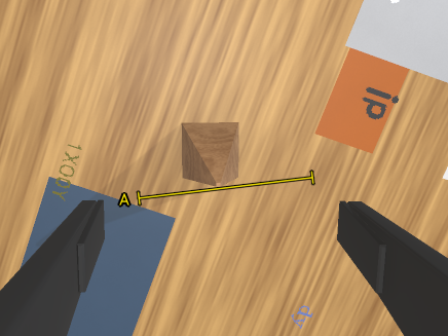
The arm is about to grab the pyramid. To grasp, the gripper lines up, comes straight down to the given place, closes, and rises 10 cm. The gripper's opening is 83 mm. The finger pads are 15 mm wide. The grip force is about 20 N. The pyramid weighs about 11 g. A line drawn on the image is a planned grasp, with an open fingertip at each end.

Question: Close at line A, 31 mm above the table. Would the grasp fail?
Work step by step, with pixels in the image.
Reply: Open fingertips: [139, 198] and [312, 177]
Way in: clear.
The fingers overlap it by 16 mm from their tips.
Width at the pads: 13 mm
Once gripped, the pads press on it about 15° from head-on.
Weight: about 11 g
Center of mass: [212, 157], 5 mm horizontally from the middle of where it's gripped
The pads can hold that.
Answer: No
